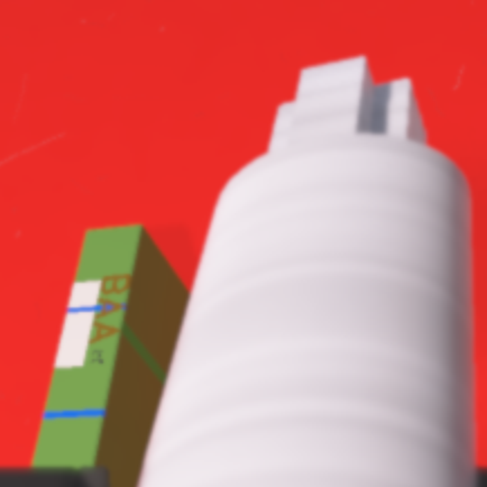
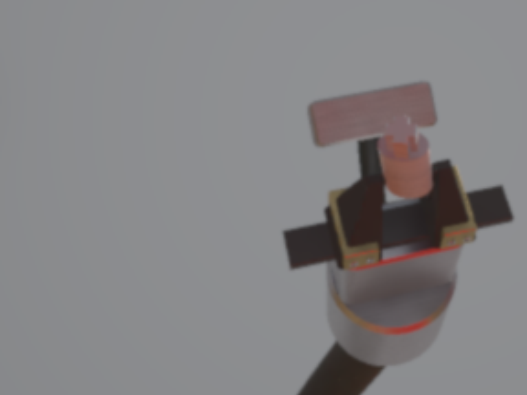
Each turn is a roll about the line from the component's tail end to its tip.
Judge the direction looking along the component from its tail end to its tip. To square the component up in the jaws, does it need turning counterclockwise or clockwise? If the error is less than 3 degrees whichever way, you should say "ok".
clockwise
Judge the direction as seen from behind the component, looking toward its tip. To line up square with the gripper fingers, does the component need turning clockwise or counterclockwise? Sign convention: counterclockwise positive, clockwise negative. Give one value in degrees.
-18
